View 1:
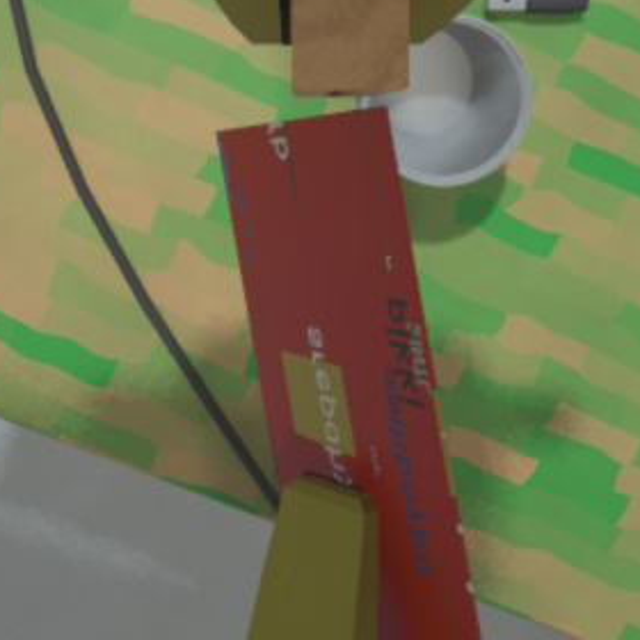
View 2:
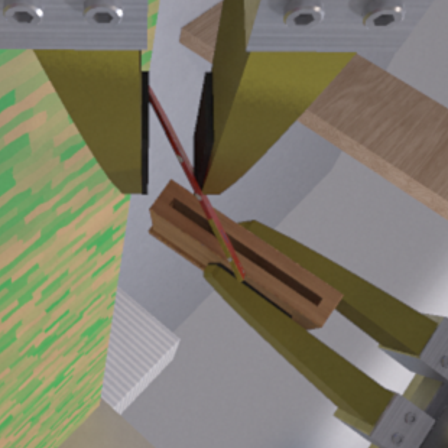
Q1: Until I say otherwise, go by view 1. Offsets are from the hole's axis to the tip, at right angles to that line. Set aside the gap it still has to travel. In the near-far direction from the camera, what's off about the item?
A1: It's too far from the camera.

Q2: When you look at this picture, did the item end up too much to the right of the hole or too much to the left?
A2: left

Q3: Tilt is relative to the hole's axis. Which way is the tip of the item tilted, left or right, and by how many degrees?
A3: Left, 10 degrees

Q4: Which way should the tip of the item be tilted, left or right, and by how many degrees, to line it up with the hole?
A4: Right, 10 degrees

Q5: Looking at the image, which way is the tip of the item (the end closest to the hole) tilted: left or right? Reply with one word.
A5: left
